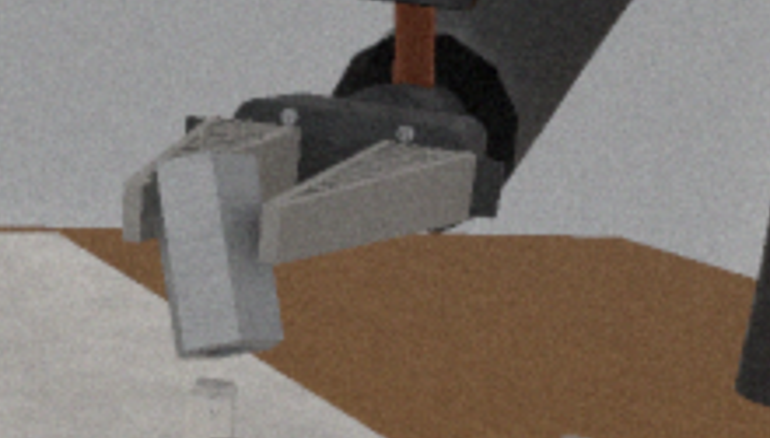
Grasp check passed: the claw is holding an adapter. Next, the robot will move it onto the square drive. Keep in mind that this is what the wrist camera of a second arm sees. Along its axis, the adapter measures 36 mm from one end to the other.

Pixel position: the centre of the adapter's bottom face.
(230, 350)
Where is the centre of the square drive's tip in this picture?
(212, 383)
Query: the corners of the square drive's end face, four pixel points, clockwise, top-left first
(195, 375), (234, 379), (229, 391), (189, 386)
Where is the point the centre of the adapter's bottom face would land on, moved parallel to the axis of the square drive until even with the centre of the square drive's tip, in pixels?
(227, 383)
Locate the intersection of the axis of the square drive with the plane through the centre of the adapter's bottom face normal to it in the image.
(214, 350)
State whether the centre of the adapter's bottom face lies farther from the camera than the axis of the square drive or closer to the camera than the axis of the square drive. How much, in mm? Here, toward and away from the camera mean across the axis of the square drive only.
Can't tell exactly from this view: somewhere between 8.0 mm closer and 3.0 mm farther. A closer look or another angle would help.
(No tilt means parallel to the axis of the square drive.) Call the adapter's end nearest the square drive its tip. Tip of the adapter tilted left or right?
Right
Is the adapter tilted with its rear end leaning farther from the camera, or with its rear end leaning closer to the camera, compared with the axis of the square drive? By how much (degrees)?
Farther, 23°
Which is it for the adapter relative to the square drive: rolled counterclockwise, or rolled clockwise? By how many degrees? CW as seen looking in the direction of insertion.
Clockwise, 12°
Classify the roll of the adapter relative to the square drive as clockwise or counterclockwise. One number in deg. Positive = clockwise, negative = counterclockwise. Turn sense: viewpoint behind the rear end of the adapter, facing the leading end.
12
